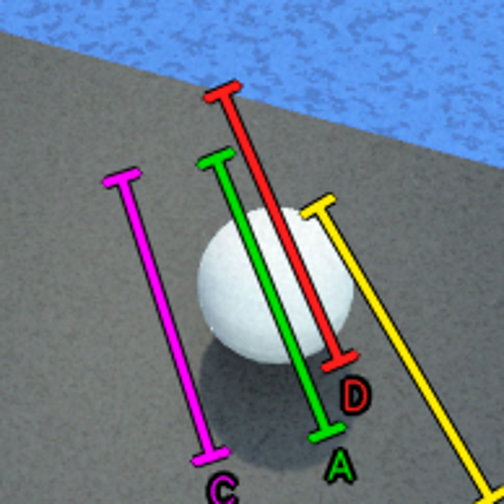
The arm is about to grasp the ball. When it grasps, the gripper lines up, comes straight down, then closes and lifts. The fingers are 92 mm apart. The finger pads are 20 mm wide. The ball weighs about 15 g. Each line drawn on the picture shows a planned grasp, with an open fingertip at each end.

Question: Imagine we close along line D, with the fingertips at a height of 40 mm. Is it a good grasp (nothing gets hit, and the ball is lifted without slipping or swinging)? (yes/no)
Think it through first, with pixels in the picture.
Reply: Open fingertips: (222, 91) and (339, 361)
Way in: clear.
Between the pads: nothing. They close 4 mm short of it.
Answer: no
